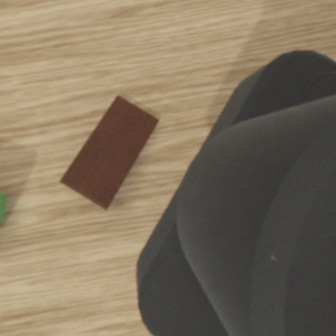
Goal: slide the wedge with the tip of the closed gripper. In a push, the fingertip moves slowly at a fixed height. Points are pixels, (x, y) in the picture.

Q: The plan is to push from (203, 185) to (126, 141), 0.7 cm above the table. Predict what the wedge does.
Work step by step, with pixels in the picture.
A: In the picture, it goes mostly left.
The center of mass is at (105, 160).
The push's line passes above the center of mass.
Pushing left, above the center of mass, turns it counterclockwise.
Answer: It slides, and turns counterclockwise by about 20° (seen from above).
